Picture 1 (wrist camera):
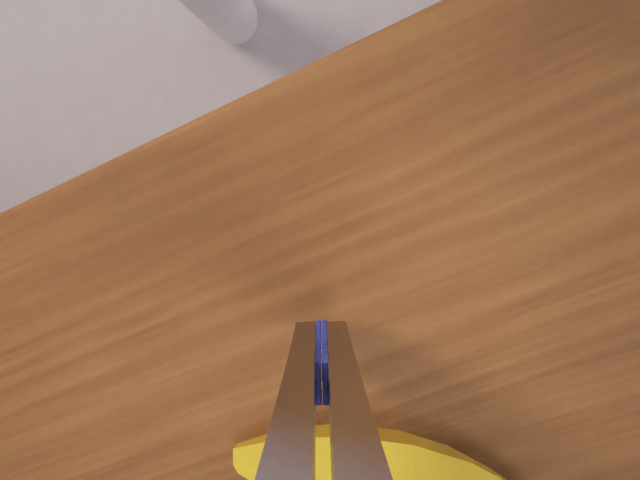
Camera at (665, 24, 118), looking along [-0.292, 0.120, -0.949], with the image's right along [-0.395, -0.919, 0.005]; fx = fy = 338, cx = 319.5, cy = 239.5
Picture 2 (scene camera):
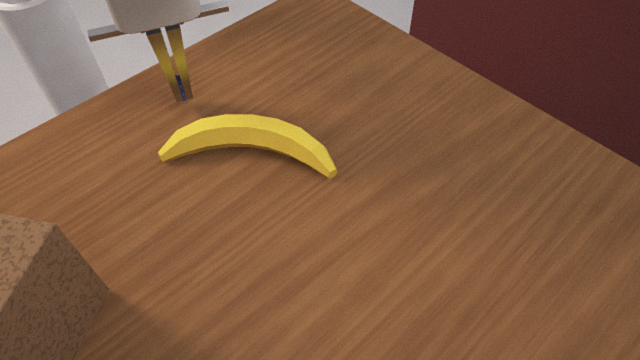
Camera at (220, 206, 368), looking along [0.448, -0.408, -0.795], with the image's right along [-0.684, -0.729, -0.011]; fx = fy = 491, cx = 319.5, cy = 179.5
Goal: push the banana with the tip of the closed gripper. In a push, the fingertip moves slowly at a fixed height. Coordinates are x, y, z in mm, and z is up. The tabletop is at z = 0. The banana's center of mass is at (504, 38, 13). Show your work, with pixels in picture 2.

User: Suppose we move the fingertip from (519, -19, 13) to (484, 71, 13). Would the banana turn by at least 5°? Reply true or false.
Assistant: Center of mass: (250, 138)
Path: (284, 102) to (235, 168)
Looking along the push, its line passes 7 mm left of the center of mass.
Pushing on the left turns it clockwise.
Answer: true
